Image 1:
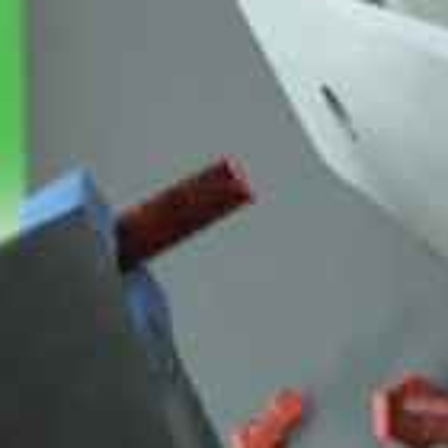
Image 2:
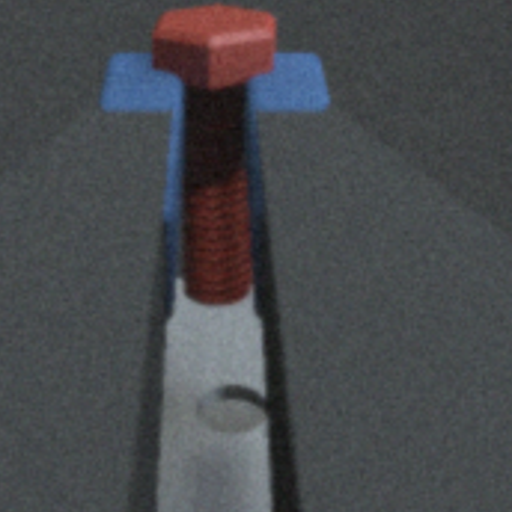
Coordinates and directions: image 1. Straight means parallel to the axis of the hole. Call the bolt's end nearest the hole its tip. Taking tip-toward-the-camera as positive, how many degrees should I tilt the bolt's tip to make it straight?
-8.5 degrees

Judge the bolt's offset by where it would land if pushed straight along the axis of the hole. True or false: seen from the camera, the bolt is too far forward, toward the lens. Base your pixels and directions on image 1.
False

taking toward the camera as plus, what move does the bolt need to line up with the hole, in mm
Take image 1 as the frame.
+4 mm

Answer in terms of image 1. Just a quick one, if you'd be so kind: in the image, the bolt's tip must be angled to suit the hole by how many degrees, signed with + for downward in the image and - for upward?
-2.5°

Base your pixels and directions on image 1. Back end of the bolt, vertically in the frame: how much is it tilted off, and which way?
2.5°, up
